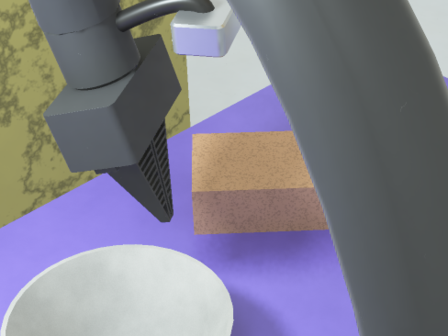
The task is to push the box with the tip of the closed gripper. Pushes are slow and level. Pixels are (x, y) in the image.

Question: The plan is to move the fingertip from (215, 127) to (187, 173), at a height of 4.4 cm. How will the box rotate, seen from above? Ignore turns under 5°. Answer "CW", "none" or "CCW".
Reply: CCW
